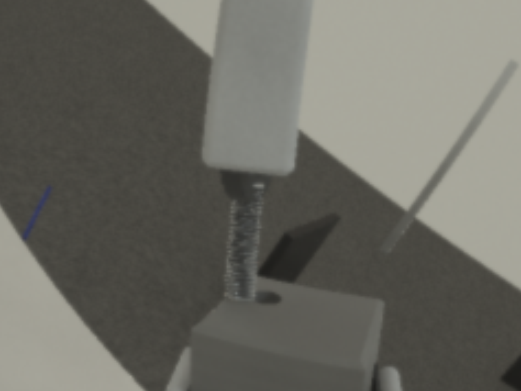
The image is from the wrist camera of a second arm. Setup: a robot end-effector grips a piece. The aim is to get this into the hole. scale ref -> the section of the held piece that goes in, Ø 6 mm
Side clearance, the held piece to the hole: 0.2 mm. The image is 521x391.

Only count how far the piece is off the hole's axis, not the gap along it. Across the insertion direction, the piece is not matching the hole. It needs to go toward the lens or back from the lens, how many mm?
Back from the lens, 2 mm.
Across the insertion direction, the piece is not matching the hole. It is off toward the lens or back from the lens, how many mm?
Toward the lens, 2 mm.
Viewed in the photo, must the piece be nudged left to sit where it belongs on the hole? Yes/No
No
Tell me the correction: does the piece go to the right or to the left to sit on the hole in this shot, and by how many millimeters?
To the right, 5 millimeters
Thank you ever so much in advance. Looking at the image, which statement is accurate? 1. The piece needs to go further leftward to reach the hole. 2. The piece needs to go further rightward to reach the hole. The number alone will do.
2
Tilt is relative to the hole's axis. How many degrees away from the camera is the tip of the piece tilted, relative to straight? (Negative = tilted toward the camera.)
-7°
